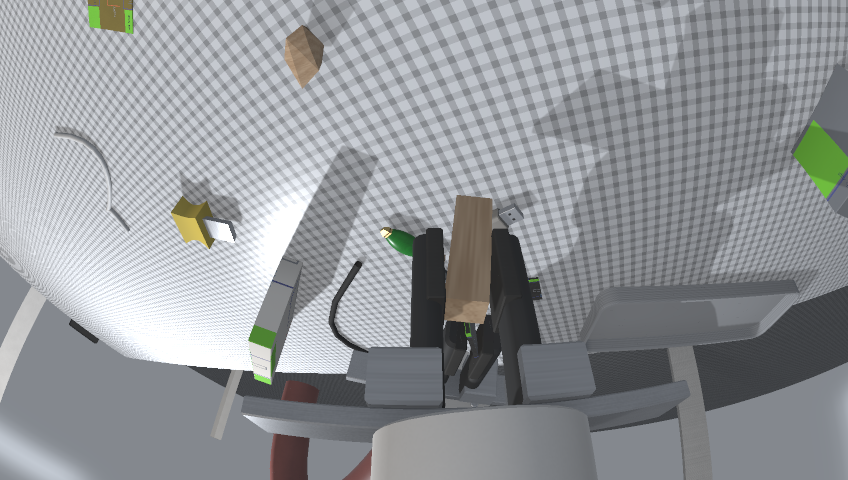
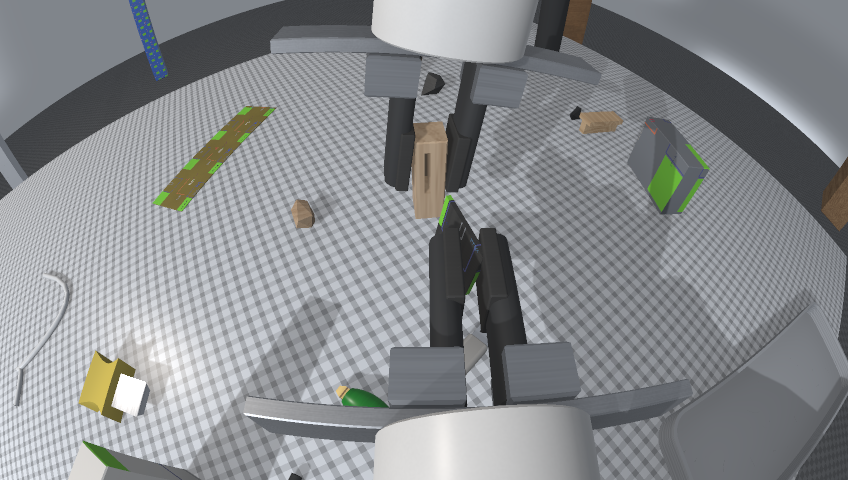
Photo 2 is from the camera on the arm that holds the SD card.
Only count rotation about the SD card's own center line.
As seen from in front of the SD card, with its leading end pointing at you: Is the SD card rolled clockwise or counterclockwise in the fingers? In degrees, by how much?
10.9° counterclockwise

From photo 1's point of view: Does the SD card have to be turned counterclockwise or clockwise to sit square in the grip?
clockwise
